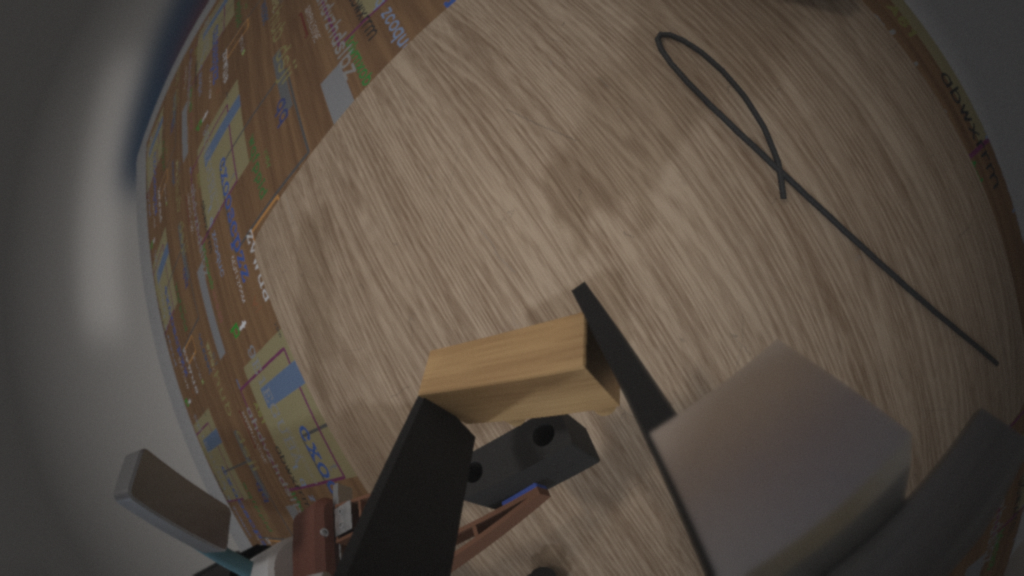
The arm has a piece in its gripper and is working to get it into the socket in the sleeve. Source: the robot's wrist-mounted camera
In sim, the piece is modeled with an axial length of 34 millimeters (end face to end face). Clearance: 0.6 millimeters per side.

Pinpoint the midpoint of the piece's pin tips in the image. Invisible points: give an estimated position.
(560, 412)
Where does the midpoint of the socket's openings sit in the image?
(507, 454)
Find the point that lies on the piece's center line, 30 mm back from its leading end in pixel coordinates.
(501, 365)
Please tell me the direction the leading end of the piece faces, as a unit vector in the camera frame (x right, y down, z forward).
[0.54, 0.59, 0.59]
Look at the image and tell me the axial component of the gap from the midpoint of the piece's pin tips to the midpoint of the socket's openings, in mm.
8.1 mm
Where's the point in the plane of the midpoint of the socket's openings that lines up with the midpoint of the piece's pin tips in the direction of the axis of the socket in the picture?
(572, 421)
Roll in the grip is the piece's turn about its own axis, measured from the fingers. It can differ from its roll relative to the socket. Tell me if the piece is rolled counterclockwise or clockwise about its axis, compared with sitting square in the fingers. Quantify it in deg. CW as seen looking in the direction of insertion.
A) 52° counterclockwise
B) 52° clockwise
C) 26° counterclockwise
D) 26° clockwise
D
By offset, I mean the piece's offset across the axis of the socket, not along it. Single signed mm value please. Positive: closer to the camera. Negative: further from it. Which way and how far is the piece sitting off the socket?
14.4
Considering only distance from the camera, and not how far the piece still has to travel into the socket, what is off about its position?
It is too close to the camera
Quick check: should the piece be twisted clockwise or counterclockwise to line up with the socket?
counterclockwise
